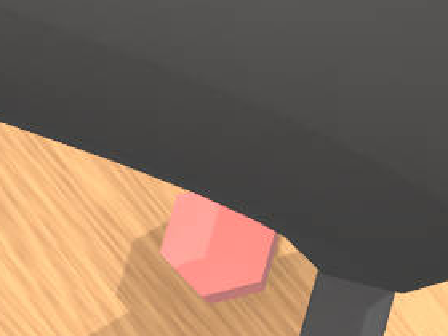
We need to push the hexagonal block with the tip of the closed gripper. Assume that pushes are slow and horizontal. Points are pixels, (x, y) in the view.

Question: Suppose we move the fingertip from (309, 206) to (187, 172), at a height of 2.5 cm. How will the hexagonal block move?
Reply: It slides, and turns counterclockwise by about 25° (seen from above).

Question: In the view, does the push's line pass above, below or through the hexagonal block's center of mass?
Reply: Above it

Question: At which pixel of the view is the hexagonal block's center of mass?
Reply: (221, 244)

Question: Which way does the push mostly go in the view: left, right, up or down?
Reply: left
